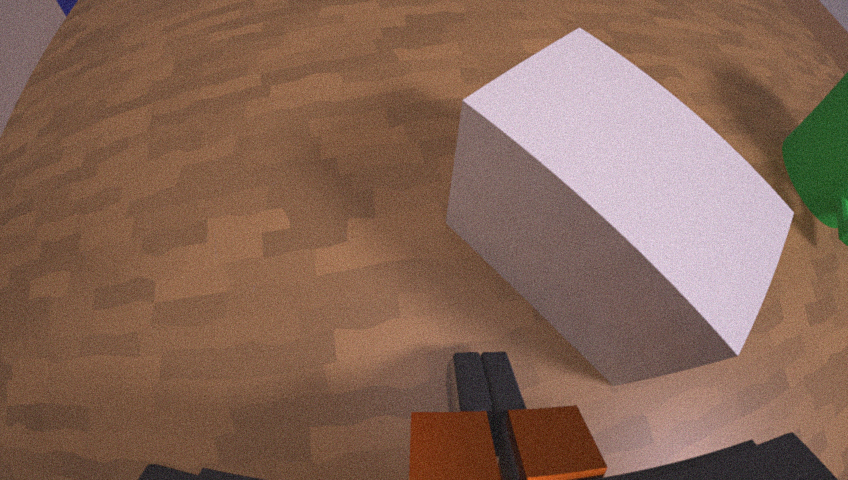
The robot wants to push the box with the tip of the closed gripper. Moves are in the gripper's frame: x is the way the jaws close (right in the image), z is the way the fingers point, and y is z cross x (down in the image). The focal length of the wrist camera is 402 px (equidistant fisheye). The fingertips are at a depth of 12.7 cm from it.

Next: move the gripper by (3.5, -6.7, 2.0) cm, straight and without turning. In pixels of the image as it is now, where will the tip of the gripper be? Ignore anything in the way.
(582, 165)

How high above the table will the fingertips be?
3.4 cm

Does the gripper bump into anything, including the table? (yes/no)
yes
